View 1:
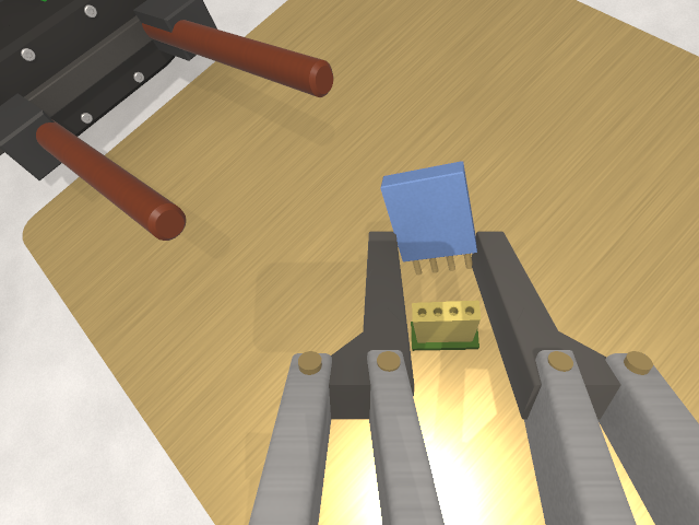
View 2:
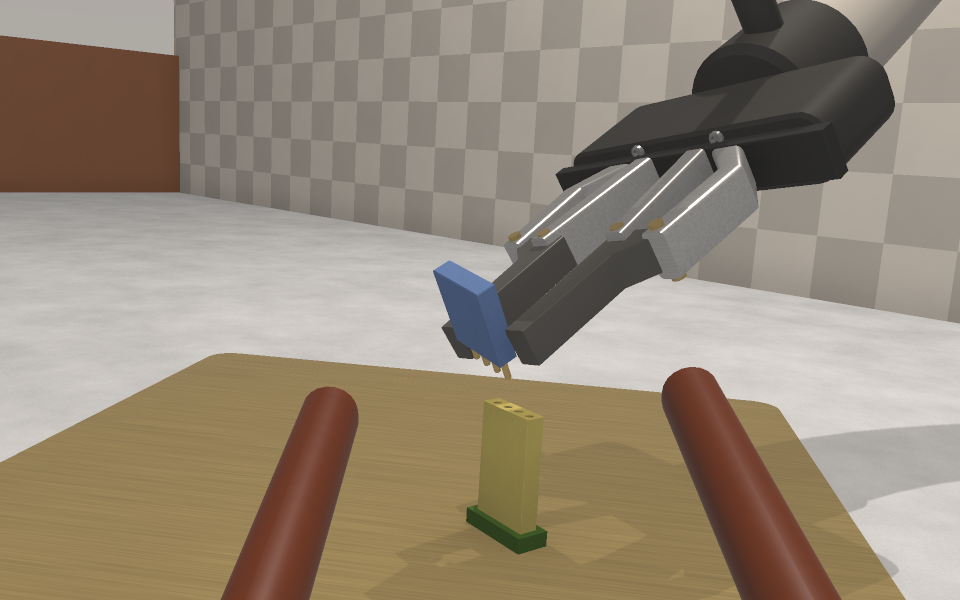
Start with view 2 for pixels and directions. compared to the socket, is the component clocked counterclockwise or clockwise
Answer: clockwise
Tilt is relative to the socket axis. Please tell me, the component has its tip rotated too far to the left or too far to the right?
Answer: Too far to the right.
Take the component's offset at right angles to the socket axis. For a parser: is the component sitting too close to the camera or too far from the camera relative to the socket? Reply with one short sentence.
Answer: It is too close to the camera.
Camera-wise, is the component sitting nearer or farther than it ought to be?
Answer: nearer
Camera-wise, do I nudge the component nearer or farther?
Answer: farther
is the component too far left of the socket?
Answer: yes
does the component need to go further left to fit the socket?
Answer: no
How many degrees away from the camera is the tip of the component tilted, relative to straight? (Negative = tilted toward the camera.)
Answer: 27°
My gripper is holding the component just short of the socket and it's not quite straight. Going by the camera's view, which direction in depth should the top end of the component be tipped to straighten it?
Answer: Away from the camera
